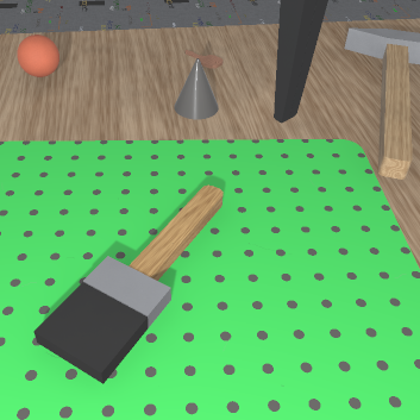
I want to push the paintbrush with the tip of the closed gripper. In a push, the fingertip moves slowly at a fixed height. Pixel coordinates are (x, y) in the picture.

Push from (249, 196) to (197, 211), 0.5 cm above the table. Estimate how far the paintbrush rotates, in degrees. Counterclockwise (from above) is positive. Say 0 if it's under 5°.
8
